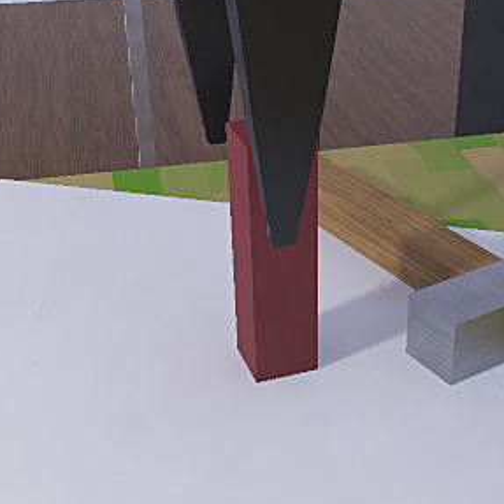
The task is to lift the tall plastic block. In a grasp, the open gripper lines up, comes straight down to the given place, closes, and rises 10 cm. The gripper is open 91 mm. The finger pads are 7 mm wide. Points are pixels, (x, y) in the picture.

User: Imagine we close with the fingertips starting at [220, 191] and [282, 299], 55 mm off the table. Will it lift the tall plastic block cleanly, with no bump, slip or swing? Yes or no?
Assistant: Yes
